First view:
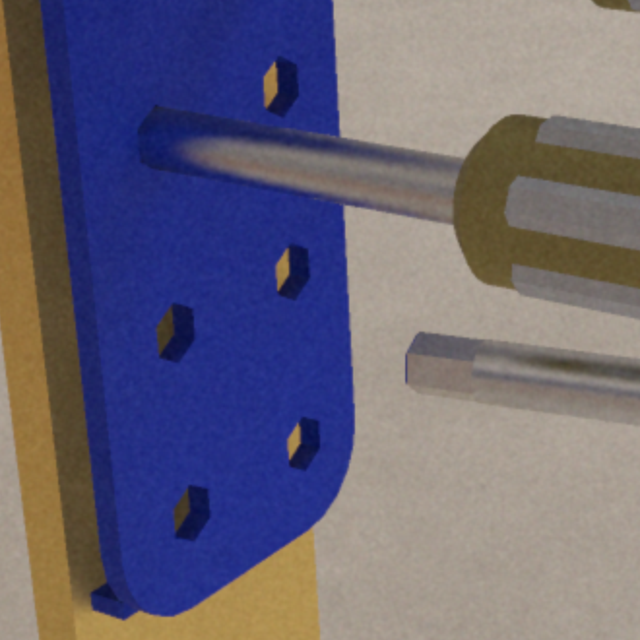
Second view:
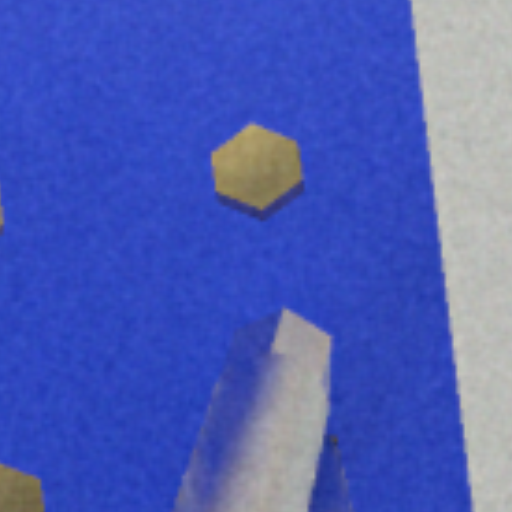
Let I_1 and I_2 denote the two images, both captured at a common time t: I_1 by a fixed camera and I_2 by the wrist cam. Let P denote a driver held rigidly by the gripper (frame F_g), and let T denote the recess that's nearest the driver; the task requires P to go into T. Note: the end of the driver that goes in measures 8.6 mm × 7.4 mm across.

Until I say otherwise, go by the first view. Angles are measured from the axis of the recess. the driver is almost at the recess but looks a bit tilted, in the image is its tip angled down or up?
its tip is angled down.
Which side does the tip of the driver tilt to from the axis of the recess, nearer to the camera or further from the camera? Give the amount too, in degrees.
8° nearer
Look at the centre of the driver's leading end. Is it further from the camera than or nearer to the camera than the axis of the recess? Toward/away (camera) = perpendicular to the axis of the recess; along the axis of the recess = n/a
Nearer
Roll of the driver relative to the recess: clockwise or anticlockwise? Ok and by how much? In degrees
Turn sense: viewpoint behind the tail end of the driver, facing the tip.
9° clockwise
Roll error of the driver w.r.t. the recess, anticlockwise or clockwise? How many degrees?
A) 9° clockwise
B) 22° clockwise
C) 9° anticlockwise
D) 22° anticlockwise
A
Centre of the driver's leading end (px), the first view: [415, 362]
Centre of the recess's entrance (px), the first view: [175, 333]
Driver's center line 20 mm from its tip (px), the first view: [554, 381]
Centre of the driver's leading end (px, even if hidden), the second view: [283, 357]
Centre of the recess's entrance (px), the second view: [258, 172]
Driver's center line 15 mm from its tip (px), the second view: [262, 433]
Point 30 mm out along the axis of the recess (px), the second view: [278, 269]
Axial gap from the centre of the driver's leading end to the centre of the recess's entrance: 41.0 mm
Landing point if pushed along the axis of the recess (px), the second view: [255, 210]
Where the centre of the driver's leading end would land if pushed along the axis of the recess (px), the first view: [177, 308]
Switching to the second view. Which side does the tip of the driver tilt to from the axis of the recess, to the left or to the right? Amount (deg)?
9° right
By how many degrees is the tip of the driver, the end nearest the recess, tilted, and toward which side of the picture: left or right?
9° to the right
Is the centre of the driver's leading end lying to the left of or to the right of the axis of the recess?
Left
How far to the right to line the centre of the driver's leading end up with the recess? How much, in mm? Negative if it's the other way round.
0.9
